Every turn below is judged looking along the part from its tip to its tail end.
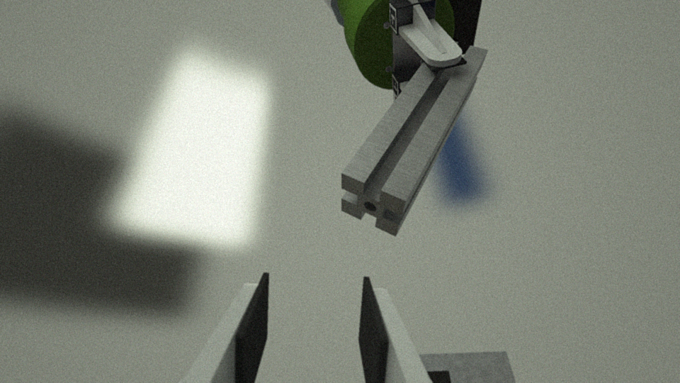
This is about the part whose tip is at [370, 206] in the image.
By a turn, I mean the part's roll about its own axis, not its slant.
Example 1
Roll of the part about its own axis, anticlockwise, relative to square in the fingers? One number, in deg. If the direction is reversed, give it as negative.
-10
